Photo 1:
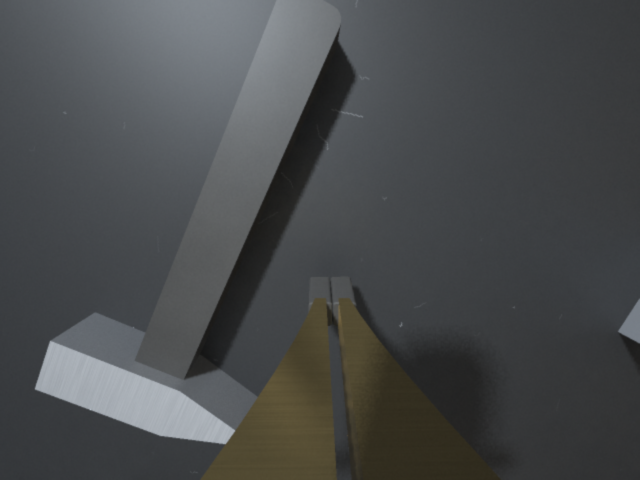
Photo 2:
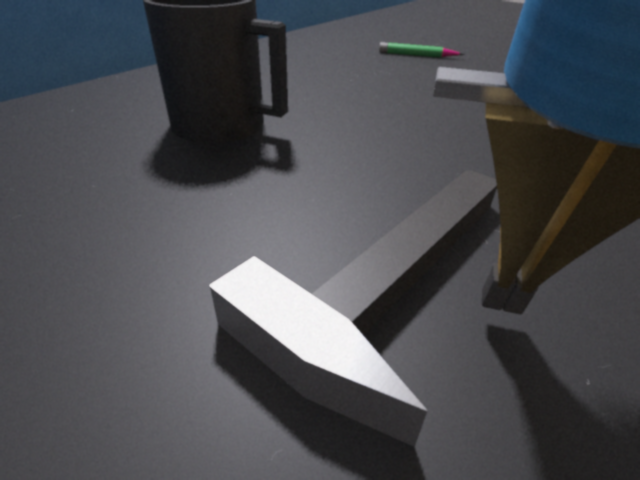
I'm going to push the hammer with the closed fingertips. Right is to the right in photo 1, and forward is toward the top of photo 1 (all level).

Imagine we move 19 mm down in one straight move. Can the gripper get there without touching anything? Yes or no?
No

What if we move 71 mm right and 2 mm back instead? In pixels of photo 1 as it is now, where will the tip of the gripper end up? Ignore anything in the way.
(486, 290)

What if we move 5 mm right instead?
(342, 287)

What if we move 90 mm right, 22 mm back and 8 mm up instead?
(534, 339)

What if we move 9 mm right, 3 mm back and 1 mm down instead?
(348, 292)

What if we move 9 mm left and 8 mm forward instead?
(310, 269)
